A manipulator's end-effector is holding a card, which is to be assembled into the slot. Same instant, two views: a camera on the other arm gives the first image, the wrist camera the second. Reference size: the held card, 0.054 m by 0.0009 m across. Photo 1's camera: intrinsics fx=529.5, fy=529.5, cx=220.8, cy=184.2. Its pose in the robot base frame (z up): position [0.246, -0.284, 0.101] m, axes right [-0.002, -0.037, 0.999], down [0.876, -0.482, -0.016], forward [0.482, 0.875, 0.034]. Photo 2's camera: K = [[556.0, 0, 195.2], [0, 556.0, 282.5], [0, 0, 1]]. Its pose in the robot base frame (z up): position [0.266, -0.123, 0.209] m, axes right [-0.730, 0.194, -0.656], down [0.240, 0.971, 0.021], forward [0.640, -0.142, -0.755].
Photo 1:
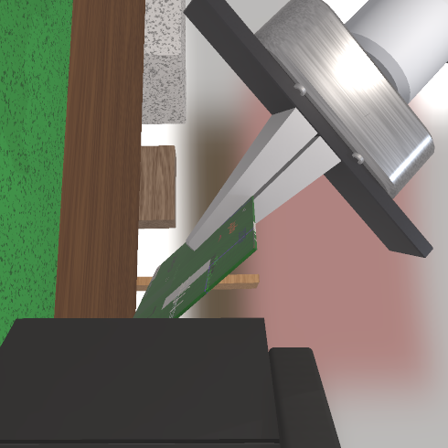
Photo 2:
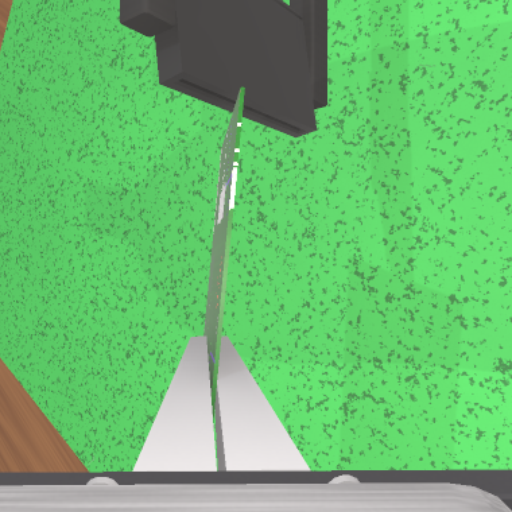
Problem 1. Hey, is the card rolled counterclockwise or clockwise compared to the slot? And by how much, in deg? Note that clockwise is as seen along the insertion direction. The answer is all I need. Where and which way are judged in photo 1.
43° clockwise
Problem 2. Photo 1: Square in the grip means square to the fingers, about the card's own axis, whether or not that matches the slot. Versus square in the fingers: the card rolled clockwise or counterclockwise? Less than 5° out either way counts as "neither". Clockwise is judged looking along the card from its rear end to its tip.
neither
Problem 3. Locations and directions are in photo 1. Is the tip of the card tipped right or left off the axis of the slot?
left
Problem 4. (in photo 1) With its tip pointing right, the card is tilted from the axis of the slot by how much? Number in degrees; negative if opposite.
-5
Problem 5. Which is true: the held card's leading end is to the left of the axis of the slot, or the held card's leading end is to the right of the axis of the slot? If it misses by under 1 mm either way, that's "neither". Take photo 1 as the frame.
right
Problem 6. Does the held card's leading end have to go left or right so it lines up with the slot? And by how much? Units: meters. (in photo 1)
0.0086 m left
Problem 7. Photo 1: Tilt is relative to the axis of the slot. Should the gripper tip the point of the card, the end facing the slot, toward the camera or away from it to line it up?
Away from it
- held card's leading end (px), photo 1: (178, 316)
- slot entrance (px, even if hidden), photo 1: (141, 330)
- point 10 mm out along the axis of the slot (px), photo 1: (146, 305)
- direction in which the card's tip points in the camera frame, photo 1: [-0.05, 0.19, -0.98]
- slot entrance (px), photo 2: (248, 110)
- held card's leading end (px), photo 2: (230, 123)
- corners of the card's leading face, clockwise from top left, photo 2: (239, 88), (244, 89), (224, 147), (221, 147)
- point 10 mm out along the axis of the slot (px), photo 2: (252, 146)
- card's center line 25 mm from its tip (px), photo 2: (221, 220)
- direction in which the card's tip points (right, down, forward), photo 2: [0.09, -1.00, 0.00]
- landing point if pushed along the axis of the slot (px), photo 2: (228, 102)
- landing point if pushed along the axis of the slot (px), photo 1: (176, 330)
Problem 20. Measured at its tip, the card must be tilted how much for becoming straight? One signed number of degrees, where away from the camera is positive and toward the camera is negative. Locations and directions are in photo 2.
+5°
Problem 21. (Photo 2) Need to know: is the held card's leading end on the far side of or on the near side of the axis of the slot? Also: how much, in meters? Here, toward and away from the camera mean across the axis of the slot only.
0.0071 m to the near side
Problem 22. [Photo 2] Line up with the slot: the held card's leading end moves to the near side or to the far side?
far side
